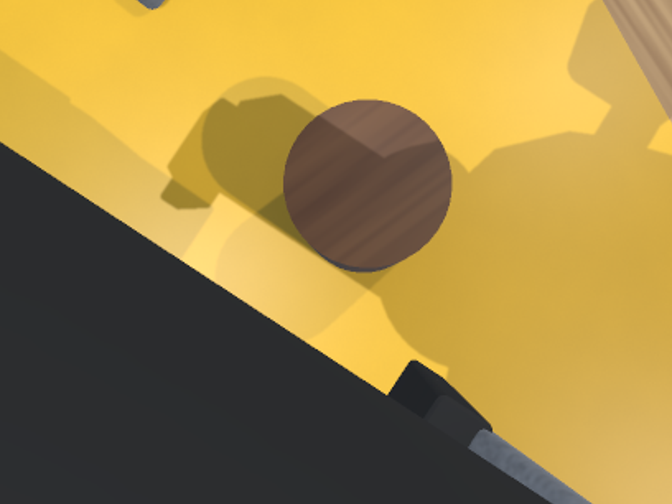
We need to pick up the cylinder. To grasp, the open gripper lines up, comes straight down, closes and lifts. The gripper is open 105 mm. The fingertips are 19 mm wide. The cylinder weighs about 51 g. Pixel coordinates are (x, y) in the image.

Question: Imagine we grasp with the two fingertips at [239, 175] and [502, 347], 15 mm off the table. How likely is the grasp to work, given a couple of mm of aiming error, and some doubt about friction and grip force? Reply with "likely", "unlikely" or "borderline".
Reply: borderline
